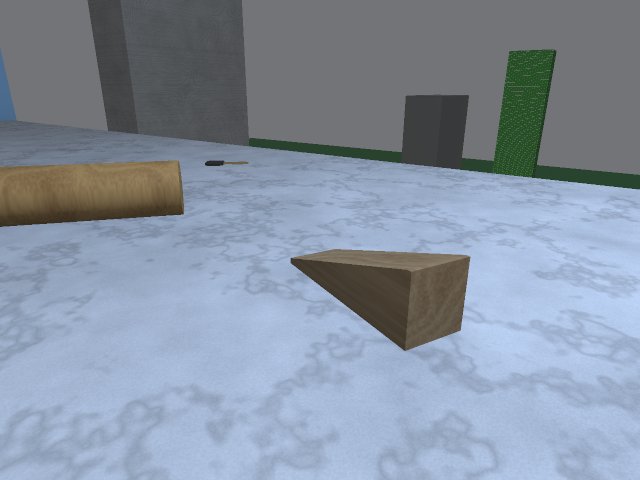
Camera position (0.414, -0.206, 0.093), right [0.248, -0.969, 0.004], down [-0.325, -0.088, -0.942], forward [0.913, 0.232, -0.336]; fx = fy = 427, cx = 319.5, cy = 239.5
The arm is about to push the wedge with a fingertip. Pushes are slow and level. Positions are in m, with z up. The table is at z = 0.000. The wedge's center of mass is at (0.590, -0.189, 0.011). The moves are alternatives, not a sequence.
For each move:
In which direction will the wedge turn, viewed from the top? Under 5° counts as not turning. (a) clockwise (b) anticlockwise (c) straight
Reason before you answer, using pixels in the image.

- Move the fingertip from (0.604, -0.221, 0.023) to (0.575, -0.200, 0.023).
Center of mass: (380, 281)
Path: (456, 251) to (403, 271)
Looking along the push, its line passes 0.017 m left of the center of mass.
Pushing on the left turns it clockwise.
Answer: a

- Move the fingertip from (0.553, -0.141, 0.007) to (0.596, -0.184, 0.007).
Center of mass: (380, 281)
Path: (248, 314) to (371, 283)
Looking along the push, its line passes 0.007 m left of the center of mass.
Pushing on the left turns it clockwise.
Answer: a

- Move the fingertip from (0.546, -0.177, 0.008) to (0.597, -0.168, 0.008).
Center of mass: (380, 281)
Path: (332, 334) to (336, 275)
Looking along the push, its line passes 0.020 m left of the center of mass.
Pushing on the left turns it clockwise.
Answer: a

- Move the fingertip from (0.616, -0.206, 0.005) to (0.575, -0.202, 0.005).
Center of mass: (380, 281)
Path: (420, 273) to (406, 311)
Looking along the push, its line passes 0.014 m left of the center of mass.
Pushing on the left turns it clockwise.
Answer: a

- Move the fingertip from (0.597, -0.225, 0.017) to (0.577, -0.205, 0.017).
Center of mass: (380, 281)
Path: (465, 271) to (416, 285)
Looking along the push, its line passes 0.020 m left of the center of mass.
Pushing on the left turns it clockwise.
Answer: a
